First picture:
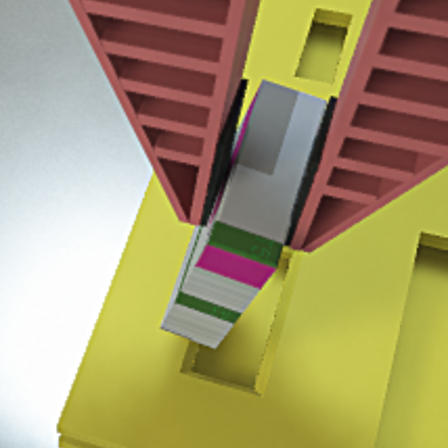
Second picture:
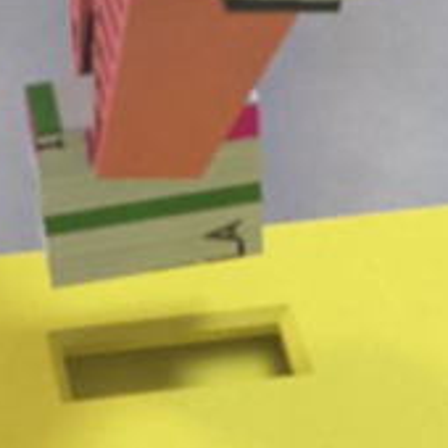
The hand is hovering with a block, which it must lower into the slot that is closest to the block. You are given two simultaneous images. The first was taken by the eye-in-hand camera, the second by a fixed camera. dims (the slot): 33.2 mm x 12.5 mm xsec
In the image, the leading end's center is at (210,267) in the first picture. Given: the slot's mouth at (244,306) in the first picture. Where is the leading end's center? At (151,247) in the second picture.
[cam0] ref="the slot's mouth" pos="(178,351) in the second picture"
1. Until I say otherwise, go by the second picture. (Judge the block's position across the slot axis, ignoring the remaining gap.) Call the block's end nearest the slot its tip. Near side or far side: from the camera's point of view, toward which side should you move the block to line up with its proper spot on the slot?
Near side
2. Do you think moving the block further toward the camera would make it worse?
No
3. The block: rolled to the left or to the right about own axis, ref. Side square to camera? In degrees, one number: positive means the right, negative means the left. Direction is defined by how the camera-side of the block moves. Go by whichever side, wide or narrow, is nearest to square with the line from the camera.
7.0
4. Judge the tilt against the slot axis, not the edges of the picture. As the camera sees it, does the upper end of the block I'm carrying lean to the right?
No
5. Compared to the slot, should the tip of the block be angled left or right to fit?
Left.
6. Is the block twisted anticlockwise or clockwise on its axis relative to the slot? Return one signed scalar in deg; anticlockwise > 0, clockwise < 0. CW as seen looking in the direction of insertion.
0.0
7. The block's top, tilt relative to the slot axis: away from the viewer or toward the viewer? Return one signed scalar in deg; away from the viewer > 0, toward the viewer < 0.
-10.1
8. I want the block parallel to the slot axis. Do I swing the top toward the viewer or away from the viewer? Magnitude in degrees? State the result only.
Away, 10.1 degrees
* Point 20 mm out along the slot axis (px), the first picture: (264,247)
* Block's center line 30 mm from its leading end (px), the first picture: (265,176)
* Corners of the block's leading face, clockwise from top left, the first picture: (208,193), (256,210), (212,346), (162,328)
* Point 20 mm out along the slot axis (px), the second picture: (177,243)
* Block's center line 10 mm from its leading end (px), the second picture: (148,200)
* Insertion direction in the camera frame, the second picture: [0.03, 0.86, 0.51]
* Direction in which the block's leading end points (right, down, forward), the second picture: [0.07, 0.76, 0.65]
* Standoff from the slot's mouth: 13 mm
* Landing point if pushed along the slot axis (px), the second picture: (152,318)
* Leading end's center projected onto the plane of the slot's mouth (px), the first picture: (201,305)
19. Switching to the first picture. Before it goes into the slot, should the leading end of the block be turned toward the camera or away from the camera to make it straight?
toward
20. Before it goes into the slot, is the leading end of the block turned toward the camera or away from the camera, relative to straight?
away
